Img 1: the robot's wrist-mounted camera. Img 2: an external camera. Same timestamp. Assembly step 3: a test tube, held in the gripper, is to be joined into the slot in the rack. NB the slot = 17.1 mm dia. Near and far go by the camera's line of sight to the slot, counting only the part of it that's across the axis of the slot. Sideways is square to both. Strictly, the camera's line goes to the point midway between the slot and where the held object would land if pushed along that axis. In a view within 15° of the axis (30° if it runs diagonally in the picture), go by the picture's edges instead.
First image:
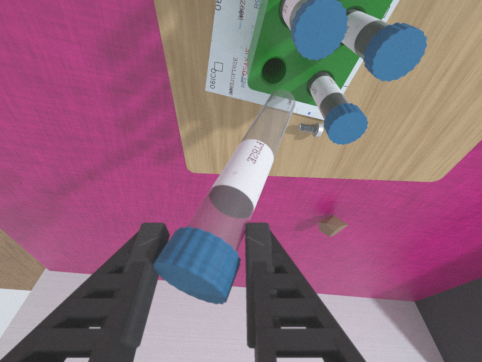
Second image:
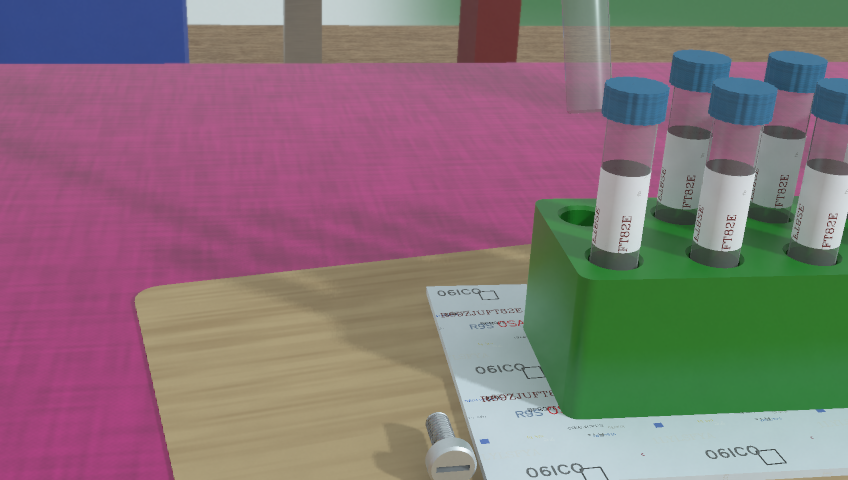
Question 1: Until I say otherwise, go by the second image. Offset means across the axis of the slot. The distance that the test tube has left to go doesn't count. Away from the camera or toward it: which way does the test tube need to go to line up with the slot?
away
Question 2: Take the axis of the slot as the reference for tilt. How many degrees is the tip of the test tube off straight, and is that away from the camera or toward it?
17°, toward the camera
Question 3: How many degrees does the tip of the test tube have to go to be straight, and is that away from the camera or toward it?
17°, away from the camera
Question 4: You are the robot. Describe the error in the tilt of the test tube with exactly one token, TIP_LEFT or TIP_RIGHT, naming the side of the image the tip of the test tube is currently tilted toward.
TIP_RIGHT
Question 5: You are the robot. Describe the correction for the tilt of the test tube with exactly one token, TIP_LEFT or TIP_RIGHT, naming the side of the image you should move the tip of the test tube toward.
TIP_LEFT
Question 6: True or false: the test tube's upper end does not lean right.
true
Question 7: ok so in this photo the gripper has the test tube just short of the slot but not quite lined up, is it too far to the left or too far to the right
too far to the left
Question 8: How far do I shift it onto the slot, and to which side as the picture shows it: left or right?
2 mm to the right
